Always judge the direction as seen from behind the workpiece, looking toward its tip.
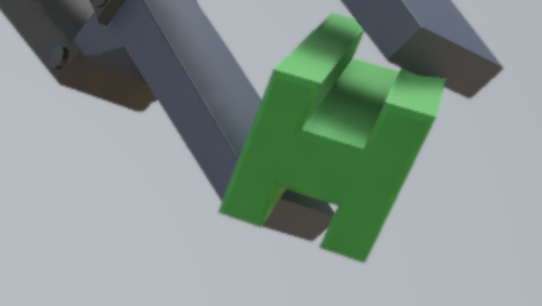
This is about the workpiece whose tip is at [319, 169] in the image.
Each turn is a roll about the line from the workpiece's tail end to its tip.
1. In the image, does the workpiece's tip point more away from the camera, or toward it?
toward
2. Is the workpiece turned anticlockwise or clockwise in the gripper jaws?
clockwise
